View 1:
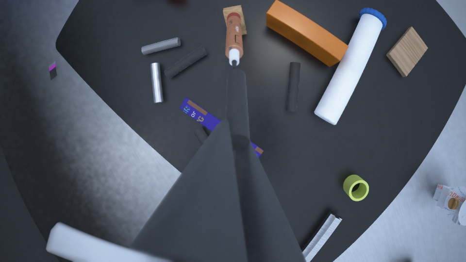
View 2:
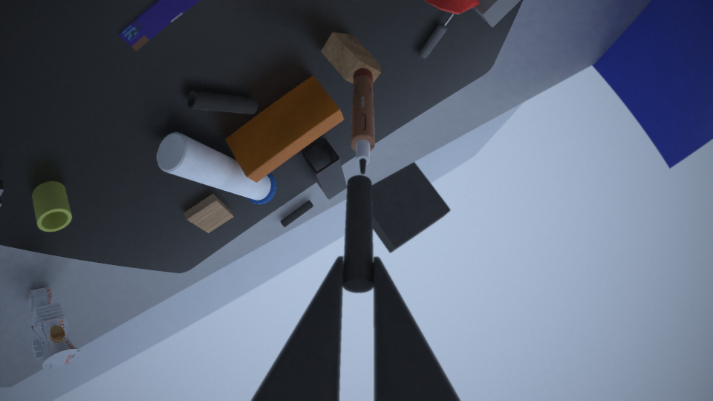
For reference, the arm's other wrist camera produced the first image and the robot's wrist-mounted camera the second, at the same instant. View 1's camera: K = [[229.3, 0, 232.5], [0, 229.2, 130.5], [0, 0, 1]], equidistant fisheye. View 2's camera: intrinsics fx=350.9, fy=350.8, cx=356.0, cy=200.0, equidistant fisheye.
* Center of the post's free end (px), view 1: [234, 68]
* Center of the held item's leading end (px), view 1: [236, 75]
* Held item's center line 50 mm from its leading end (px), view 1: [237, 137]
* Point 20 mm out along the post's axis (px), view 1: [234, 87]
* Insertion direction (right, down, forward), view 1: [0.00, -0.74, 0.67]
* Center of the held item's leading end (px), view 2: [359, 183]
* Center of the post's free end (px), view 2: [362, 172]
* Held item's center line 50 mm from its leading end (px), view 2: [358, 279]
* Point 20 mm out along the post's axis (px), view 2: [362, 204]
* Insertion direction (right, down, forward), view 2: [0.01, -0.76, 0.66]
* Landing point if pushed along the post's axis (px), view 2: [359, 172]
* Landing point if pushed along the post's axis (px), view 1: [236, 69]
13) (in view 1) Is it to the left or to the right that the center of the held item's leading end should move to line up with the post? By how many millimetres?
Left, 1.1 mm
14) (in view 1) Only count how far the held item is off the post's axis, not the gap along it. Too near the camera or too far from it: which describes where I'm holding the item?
Too far from it.
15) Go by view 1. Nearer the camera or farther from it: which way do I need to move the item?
Nearer the camera.
